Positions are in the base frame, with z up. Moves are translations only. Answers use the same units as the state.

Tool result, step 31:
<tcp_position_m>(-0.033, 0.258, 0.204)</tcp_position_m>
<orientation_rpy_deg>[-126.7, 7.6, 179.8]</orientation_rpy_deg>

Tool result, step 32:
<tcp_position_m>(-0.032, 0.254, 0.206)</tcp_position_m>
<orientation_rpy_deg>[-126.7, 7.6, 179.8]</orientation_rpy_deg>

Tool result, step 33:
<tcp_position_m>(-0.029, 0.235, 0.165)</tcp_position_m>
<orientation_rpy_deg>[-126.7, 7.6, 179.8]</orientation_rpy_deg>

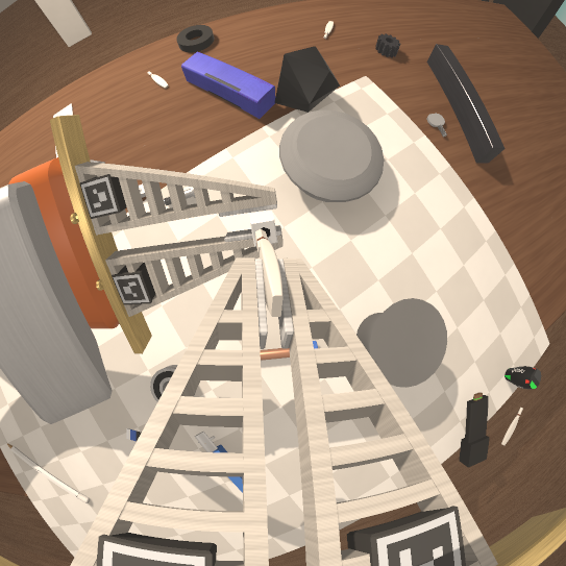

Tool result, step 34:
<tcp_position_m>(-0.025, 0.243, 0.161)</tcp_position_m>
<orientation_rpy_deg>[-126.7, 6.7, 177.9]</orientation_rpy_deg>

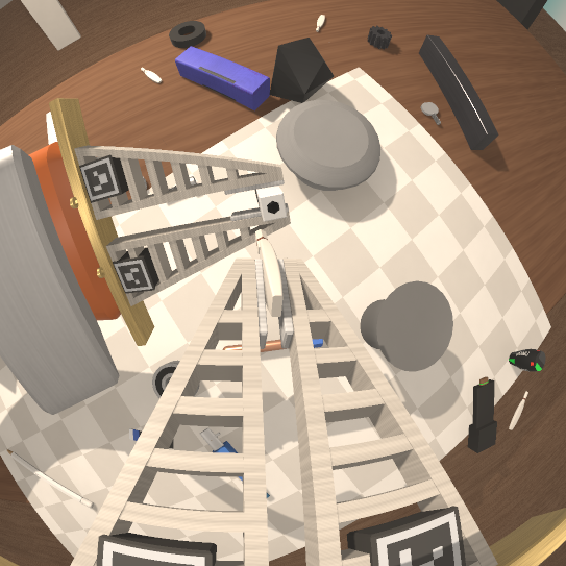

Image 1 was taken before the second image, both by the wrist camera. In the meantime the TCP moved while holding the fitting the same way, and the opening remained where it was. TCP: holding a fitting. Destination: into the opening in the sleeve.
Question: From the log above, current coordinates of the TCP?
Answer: (-0.025, 0.243, 0.161)
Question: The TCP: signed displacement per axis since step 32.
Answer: (0.007, -0.011, -0.045)
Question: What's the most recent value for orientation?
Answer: [-126.7, 6.7, 177.9]
